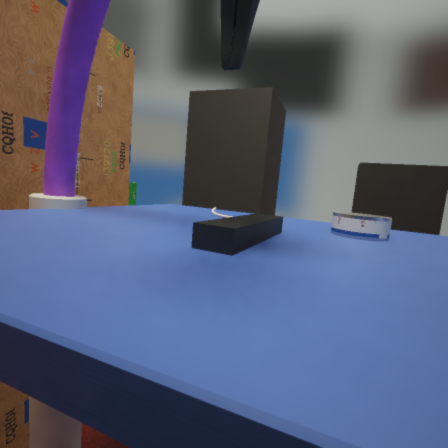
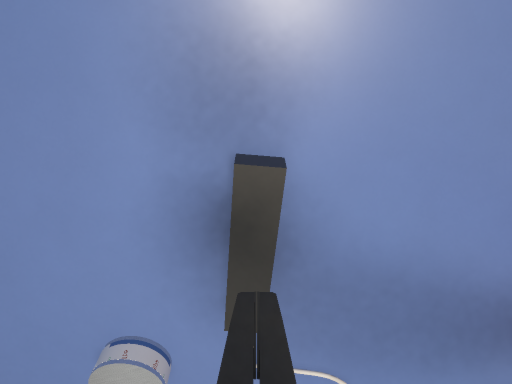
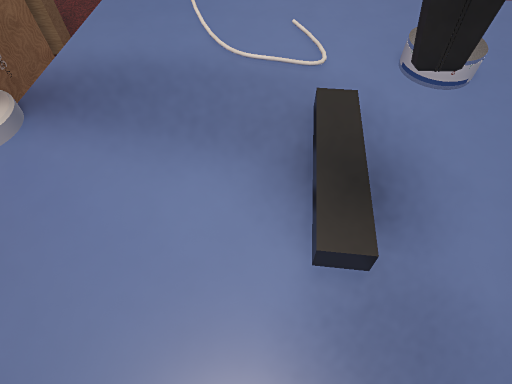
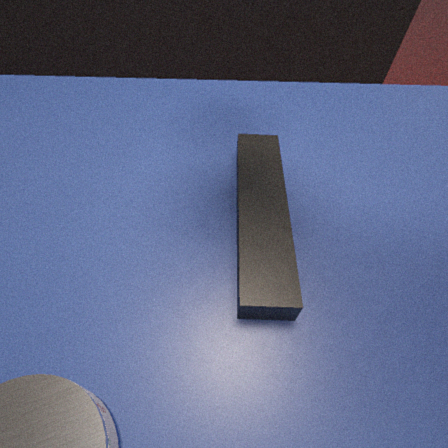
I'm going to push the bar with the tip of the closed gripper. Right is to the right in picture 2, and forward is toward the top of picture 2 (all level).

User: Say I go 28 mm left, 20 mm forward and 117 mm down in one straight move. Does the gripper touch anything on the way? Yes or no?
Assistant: No
